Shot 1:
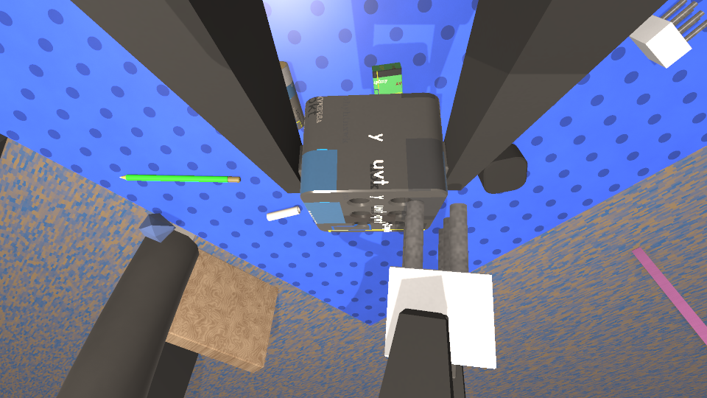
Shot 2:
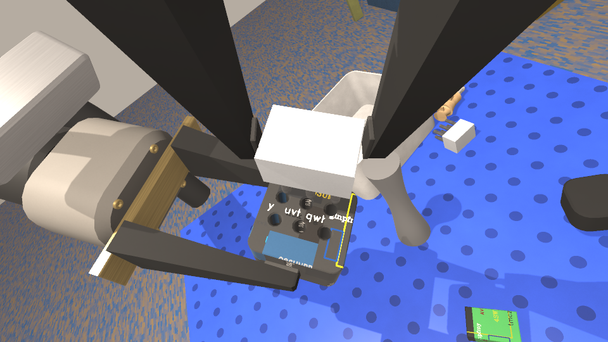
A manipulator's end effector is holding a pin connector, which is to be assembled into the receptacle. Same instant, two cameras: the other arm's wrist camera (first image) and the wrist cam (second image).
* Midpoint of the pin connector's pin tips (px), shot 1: [431, 218]
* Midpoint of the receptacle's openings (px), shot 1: [379, 214]
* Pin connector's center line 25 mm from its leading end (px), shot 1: [430, 298]
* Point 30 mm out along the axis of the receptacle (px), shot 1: [381, 311]
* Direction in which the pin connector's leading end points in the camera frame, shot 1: [0.10, -0.93, 0.36]
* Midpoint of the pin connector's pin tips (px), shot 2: [313, 183]
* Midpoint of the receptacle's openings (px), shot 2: [303, 214]
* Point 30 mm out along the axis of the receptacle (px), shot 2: [304, 184]
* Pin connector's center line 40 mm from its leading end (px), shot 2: [311, 139]
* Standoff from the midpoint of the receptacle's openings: 1 mm
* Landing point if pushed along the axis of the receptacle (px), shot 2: [313, 184]
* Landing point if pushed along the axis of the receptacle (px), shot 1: [431, 214]

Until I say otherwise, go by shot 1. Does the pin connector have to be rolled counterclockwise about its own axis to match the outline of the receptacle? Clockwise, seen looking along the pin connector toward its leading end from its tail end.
No

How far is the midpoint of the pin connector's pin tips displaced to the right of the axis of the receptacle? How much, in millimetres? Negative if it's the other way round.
17

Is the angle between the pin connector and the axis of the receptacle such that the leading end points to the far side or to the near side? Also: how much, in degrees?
Far side, 3 degrees

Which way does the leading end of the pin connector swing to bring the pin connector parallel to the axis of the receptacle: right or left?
Left

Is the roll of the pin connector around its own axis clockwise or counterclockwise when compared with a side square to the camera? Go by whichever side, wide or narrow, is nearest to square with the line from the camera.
Clockwise

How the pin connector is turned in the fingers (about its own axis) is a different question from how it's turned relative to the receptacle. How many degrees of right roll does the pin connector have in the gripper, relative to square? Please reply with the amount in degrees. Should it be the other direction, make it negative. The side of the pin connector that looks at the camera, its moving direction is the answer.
13

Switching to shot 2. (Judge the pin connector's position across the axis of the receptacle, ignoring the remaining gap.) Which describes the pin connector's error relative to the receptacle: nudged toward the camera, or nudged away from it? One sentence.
It's nudged away from the camera.

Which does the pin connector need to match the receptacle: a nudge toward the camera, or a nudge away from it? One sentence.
It needs a nudge toward the camera.

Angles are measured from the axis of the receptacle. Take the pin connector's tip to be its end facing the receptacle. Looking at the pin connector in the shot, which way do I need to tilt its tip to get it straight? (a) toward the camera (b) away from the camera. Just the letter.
a

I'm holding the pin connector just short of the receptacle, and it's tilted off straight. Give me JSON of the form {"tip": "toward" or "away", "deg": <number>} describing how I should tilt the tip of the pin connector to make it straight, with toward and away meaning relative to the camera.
{"tip": "toward", "deg": 4}
